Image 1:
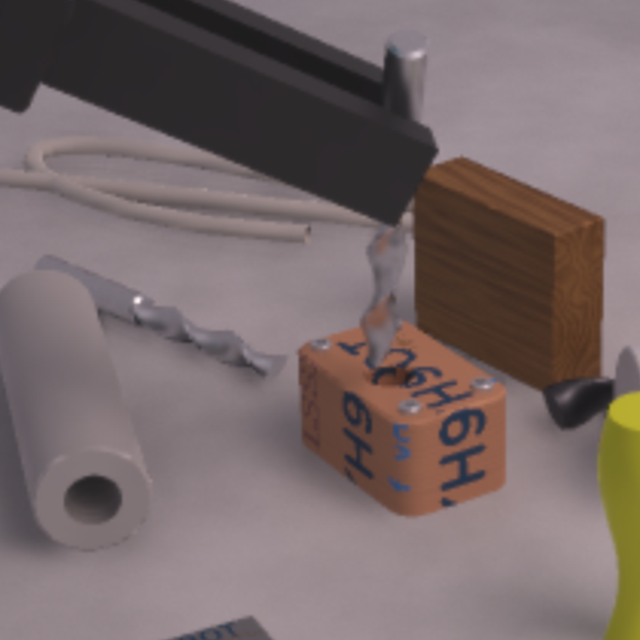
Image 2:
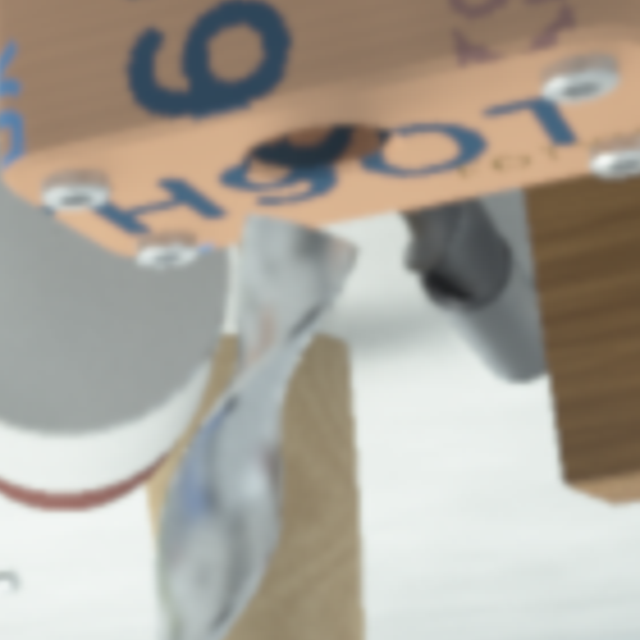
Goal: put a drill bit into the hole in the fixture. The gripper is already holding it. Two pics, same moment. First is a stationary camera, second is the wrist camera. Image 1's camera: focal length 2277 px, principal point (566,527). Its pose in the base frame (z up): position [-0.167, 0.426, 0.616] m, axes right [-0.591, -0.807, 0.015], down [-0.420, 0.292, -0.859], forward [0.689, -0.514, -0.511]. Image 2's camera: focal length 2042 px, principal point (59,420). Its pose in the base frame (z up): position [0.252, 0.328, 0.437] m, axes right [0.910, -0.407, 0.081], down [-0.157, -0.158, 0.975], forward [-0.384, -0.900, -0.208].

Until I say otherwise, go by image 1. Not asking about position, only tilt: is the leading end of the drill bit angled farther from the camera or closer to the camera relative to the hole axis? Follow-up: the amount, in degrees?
21° farther
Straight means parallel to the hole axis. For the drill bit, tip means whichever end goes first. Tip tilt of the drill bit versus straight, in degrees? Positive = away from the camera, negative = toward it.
+21°
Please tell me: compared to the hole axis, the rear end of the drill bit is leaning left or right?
Right
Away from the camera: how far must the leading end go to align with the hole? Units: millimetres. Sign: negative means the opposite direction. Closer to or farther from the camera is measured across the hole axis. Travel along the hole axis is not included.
+2.8
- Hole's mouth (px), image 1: (389,374)
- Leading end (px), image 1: (375,352)
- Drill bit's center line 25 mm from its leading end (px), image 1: (384,271)
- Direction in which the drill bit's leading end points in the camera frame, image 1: [-0.14, 0.62, 0.77]
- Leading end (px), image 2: (302,231)
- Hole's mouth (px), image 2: (320,152)
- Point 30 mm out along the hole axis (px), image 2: (367,562)
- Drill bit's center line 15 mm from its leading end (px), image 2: (244,433)
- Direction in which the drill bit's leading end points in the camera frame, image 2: [0.28, -0.95, 0.15]
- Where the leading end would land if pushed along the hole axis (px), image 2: (292,140)
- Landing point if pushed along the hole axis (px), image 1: (376,380)
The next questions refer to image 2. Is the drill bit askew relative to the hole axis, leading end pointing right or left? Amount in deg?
21° right
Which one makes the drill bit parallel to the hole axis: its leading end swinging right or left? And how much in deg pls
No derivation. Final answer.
21° left
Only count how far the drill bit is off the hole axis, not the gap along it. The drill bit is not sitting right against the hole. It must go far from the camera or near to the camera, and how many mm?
Far from the camera, by 3.6 mm.
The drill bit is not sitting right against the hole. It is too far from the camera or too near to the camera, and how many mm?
Too near to the camera, by 3.6 mm.
